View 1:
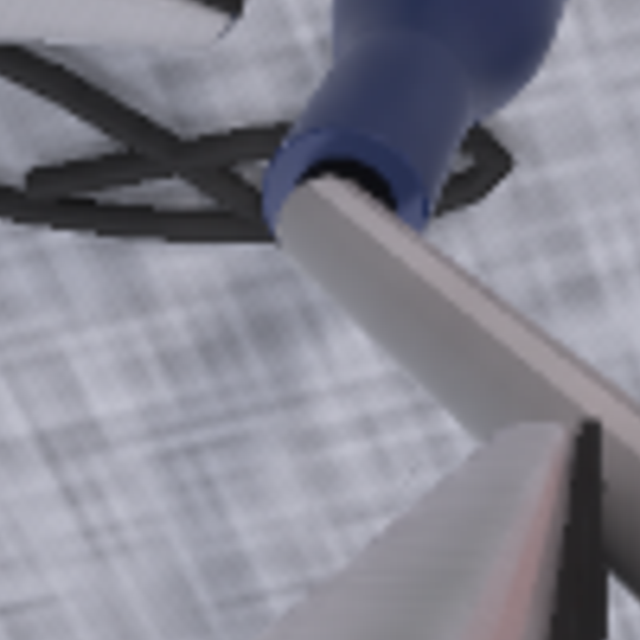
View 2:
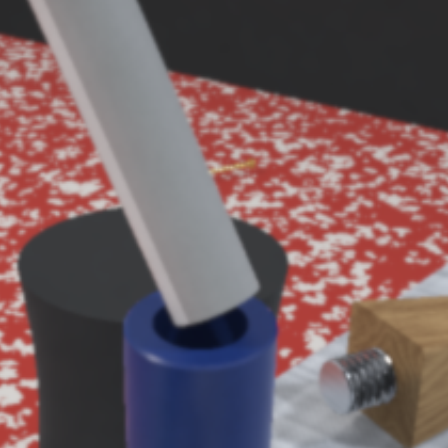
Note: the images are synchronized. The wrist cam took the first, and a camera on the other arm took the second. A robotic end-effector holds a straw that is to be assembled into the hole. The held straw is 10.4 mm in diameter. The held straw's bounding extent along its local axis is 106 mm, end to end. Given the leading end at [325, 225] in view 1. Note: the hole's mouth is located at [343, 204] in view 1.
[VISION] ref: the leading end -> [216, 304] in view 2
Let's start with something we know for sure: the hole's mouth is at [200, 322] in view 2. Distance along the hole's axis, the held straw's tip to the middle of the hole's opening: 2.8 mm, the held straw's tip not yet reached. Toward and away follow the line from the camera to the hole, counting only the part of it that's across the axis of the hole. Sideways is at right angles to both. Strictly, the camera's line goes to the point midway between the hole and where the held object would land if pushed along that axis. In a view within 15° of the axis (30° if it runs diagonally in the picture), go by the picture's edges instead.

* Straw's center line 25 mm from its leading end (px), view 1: [402, 291]
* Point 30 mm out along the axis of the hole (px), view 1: [272, 341]
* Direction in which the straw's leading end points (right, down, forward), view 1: [-0.48, -0.20, 0.85]
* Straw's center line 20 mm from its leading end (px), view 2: [144, 140]
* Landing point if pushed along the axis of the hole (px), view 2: [215, 324]
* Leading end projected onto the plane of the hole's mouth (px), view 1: [331, 214]
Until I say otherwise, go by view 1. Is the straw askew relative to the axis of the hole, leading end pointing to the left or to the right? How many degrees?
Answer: 21° left
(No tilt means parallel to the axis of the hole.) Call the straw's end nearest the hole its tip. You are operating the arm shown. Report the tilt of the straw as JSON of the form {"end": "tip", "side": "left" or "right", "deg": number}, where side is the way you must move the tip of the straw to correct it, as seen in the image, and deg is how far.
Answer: {"end": "tip", "side": "right", "deg": 21}
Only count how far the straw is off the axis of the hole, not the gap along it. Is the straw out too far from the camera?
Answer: Yes
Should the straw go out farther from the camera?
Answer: No
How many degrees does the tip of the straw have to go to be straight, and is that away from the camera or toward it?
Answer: 23°, toward the camera
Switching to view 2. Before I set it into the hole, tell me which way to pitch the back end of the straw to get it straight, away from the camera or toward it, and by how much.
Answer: Toward the camera by 19°
